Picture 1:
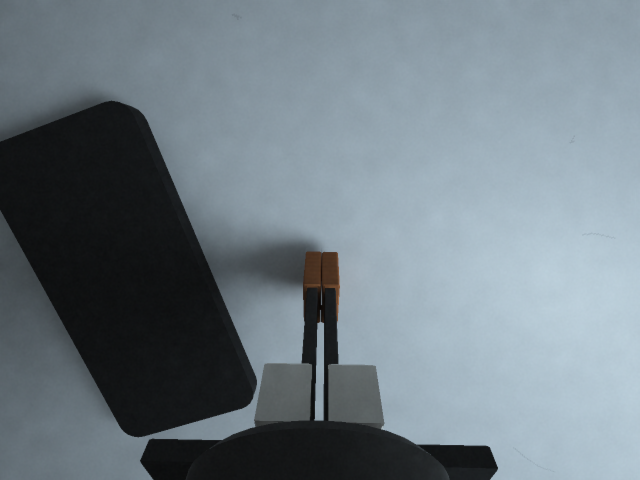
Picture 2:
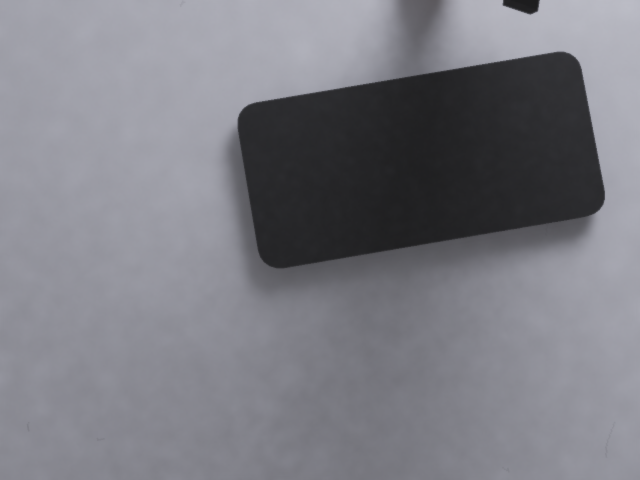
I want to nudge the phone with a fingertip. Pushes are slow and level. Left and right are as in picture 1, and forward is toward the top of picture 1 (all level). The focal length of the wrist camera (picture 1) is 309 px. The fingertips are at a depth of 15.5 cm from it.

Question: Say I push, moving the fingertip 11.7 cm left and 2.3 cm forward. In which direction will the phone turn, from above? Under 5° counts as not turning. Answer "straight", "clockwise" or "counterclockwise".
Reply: counterclockwise
